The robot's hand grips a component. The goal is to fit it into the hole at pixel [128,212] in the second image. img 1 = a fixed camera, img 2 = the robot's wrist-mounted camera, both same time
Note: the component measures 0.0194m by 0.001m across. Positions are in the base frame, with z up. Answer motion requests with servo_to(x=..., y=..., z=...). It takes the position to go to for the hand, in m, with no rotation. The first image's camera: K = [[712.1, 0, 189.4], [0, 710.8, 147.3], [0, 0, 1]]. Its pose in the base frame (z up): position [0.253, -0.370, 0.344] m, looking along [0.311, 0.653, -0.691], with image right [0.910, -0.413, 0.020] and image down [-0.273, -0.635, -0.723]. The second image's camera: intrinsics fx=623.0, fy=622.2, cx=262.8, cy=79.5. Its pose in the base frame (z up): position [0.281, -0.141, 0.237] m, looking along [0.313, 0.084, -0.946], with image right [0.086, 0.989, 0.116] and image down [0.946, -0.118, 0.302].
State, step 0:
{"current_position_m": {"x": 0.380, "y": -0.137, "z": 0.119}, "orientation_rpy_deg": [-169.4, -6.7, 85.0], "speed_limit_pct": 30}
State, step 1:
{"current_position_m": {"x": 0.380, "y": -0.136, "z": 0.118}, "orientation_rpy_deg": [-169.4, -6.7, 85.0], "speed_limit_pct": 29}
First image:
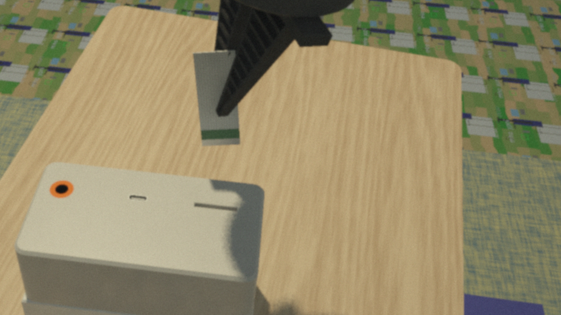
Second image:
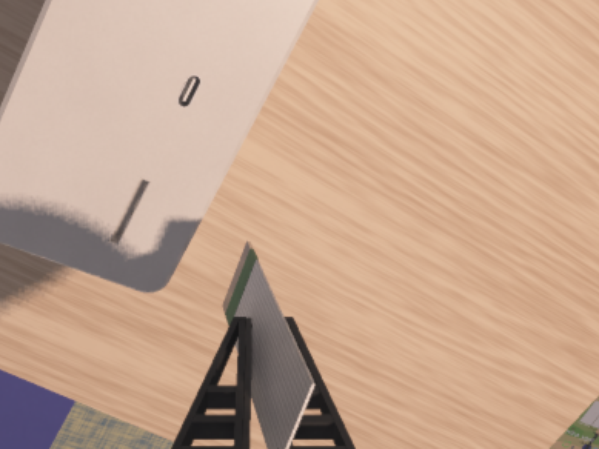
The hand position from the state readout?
{"x": 0.380, "y": -0.136, "z": 0.118}

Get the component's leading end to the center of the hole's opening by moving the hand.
servo_to(x=0.364, y=-0.163, z=0.106)

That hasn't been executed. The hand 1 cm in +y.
servo_to(x=0.380, y=-0.126, z=0.118)
